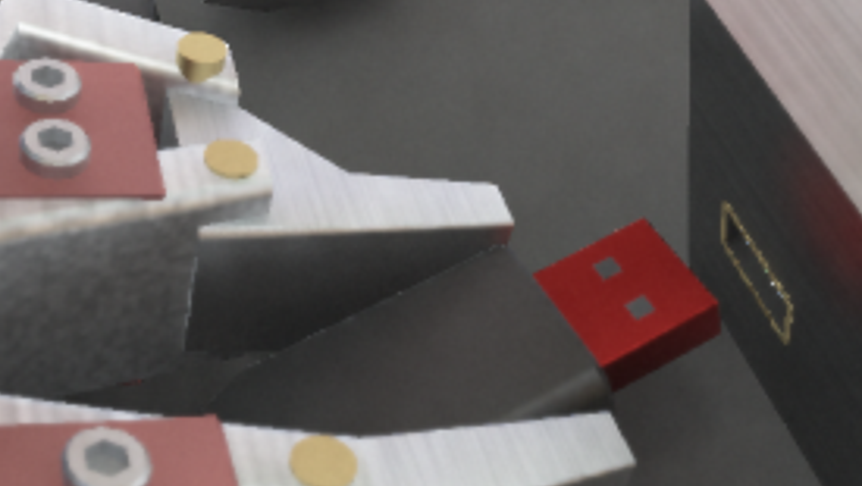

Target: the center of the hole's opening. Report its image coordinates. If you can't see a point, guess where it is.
(755, 271)

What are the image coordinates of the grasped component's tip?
(683, 273)

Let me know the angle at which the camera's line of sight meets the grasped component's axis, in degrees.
73°

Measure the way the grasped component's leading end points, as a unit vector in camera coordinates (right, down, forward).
[0.85, -0.39, 0.36]

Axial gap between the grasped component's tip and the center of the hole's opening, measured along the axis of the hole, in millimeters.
7.0 mm

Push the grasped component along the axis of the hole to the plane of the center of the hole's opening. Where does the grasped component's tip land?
(756, 249)

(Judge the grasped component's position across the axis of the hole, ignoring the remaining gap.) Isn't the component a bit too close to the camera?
Yes

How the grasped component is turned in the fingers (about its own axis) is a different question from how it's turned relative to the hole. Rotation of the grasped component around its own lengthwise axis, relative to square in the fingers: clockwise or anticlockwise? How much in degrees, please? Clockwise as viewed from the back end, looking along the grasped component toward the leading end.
0°

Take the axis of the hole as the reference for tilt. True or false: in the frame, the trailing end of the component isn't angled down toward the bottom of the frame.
False

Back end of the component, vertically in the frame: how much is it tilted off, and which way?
10°, down
